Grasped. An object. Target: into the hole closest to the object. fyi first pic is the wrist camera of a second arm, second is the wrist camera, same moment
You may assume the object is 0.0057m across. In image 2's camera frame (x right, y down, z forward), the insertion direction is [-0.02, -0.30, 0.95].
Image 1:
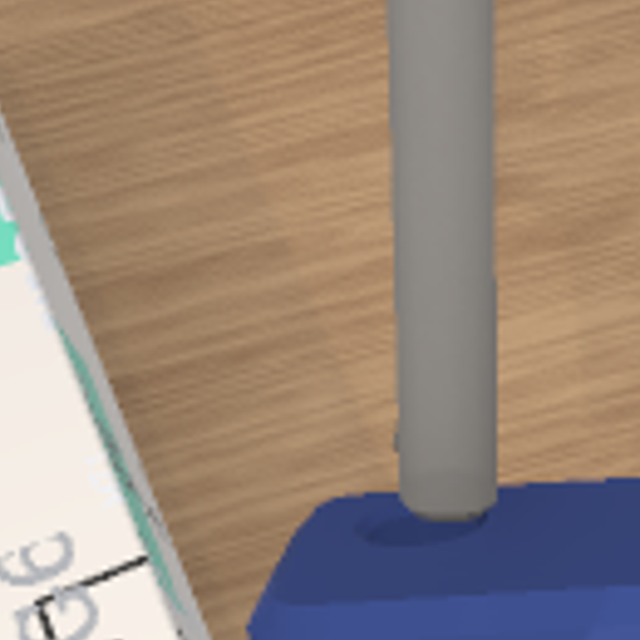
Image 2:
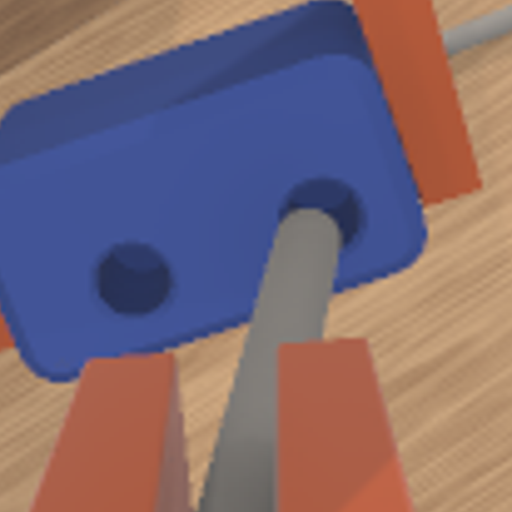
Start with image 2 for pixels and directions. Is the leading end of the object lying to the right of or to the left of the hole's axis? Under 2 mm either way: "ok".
ok
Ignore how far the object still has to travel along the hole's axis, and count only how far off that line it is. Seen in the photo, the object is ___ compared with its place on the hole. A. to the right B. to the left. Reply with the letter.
B
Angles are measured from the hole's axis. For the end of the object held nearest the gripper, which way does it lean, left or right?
left
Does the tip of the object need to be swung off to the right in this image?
No.
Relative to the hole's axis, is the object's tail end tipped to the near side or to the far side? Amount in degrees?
0°
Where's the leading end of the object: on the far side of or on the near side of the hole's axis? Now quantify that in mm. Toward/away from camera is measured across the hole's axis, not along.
Far side, 1.3 mm
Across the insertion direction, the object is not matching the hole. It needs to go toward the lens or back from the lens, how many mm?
Toward the lens, 1.3 mm.
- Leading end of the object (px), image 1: (449, 509)
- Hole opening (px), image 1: (421, 522)
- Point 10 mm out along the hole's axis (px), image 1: (401, 357)
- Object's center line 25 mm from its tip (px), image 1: (441, 80)
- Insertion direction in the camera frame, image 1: [0.05, 0.93, 0.36]
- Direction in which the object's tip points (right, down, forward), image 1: [-0.04, 0.93, 0.37]
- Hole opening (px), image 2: (322, 220)
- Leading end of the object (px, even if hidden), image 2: (309, 236)
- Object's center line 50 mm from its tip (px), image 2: (248, 489)
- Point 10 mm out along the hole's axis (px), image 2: (325, 257)
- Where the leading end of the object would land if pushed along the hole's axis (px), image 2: (308, 235)
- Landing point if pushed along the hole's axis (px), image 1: (449, 515)
